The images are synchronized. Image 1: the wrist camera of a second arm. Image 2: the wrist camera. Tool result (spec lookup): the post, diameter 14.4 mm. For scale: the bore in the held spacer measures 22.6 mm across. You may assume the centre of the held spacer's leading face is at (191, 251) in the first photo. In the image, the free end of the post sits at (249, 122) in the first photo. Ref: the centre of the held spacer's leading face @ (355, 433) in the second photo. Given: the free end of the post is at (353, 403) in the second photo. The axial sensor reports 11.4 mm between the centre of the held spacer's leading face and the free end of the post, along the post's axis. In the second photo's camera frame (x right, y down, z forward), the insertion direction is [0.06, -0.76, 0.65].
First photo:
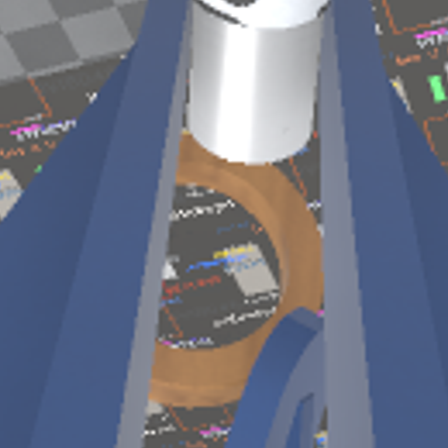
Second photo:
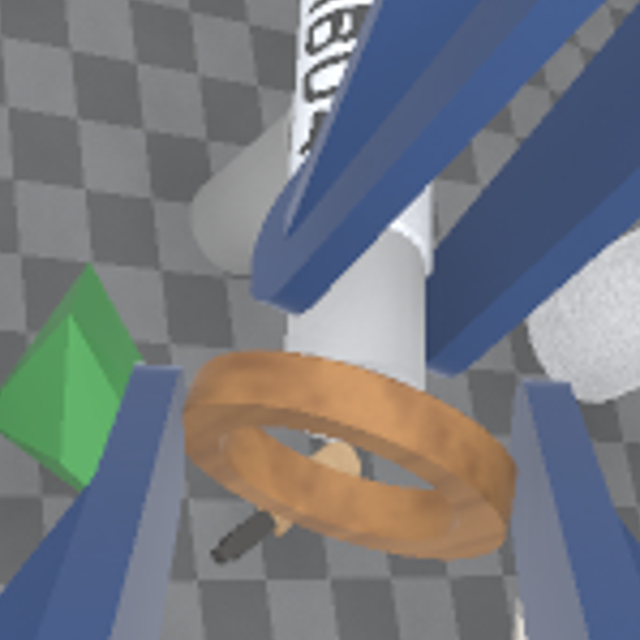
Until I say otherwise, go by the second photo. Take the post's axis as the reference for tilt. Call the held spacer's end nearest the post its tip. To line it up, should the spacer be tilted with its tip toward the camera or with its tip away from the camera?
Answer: Tilt it 14° with its tip away from the camera.
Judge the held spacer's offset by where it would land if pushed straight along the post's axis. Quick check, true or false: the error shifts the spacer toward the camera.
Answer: True
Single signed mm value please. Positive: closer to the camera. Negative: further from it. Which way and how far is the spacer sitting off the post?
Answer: 11.1
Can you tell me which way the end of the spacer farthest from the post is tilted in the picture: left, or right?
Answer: Left
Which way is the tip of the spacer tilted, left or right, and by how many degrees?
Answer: Right, 16 degrees
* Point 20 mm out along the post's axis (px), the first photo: (239, 251)
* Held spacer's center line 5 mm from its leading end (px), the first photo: (186, 270)
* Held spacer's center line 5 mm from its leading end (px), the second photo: (338, 482)
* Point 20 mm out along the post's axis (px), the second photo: (348, 577)
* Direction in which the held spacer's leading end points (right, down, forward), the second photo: [0.33, -0.85, 0.42]
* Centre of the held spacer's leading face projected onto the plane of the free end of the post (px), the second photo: (358, 335)
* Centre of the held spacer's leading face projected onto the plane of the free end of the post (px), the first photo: (196, 173)
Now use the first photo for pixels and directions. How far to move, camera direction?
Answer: 9.6 mm away from the camera.
